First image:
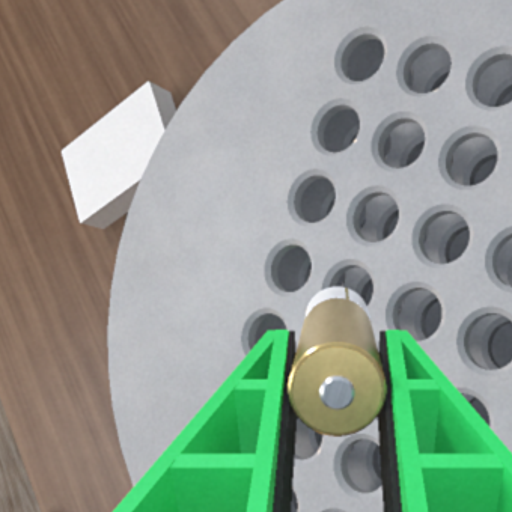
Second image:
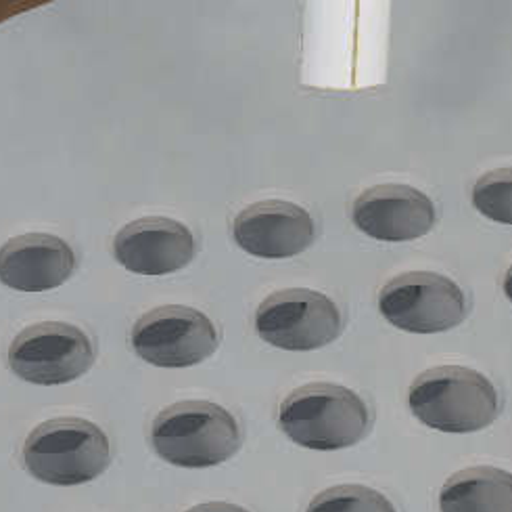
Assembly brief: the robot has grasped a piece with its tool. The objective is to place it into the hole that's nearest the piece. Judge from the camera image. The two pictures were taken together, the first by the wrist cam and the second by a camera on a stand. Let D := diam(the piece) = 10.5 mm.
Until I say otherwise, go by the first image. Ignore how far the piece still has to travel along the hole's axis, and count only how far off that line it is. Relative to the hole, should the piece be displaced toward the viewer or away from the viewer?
Away from the viewer

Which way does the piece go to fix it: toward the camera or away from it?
Away from the camera, 3 mm.

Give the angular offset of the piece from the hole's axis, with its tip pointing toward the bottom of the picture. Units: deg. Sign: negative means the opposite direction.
-9

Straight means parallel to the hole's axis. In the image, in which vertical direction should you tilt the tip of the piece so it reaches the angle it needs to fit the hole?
Down

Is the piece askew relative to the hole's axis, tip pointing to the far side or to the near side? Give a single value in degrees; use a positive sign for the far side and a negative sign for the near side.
+33
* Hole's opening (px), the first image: (414, 313)
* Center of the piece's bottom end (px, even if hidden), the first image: (337, 317)
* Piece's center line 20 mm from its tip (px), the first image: (337, 343)
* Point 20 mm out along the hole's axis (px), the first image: (371, 302)
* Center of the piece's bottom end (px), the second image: (342, 84)
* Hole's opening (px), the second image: (297, 312)
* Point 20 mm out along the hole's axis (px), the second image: (308, 207)
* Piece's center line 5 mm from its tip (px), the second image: (344, 41)
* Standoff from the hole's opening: 37 mm
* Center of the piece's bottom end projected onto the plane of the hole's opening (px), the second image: (319, 290)
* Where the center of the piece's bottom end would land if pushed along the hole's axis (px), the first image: (423, 335)

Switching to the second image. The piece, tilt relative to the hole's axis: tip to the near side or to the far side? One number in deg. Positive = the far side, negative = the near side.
-33

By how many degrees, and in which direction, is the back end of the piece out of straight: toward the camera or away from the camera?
33°, away from the camera
